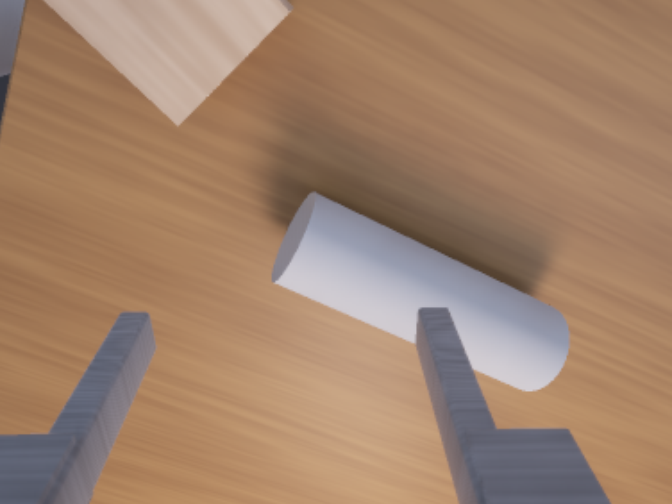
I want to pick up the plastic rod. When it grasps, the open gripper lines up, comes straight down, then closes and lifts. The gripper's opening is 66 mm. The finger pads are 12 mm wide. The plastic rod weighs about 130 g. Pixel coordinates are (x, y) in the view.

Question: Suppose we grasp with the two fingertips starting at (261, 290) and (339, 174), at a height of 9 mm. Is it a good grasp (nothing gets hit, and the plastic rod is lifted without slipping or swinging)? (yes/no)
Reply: yes
